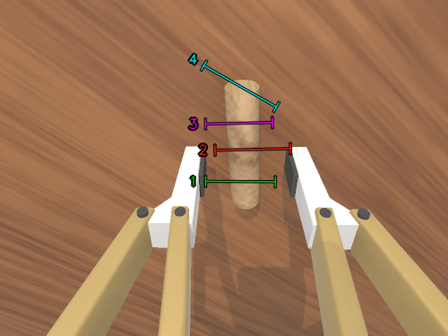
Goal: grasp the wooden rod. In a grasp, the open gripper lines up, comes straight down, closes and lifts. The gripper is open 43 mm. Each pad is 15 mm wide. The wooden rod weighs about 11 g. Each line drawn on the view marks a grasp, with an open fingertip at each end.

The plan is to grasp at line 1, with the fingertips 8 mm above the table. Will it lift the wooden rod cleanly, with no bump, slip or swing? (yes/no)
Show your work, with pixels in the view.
Open fingertips: [205, 181] and [275, 181]
Way in: clear.
The fingers overlap it by 10 mm from their tips.
Width at the pads: 17 mm
Once gripped, the pads press on it head-on.
Weight: about 11 g
Center of mass: [243, 149], 26 mm horizontally from the middle of where it's gripped
The pads can hold that.
Answer: yes
